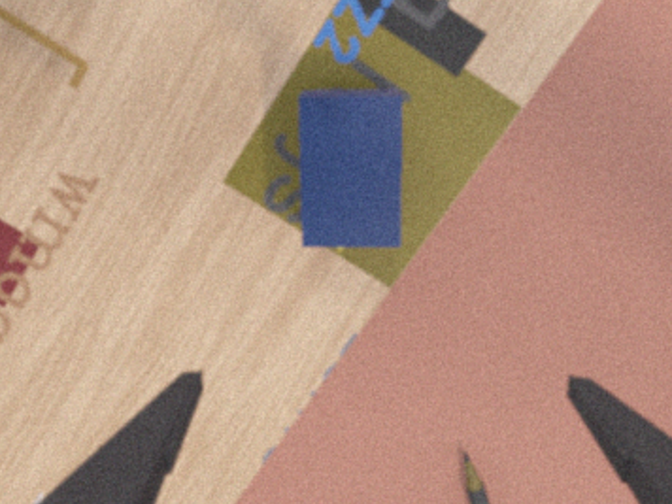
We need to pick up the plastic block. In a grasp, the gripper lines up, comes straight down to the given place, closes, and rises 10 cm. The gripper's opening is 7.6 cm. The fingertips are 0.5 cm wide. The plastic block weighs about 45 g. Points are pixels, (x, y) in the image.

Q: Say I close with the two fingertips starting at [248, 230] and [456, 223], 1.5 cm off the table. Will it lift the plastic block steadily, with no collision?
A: Yes
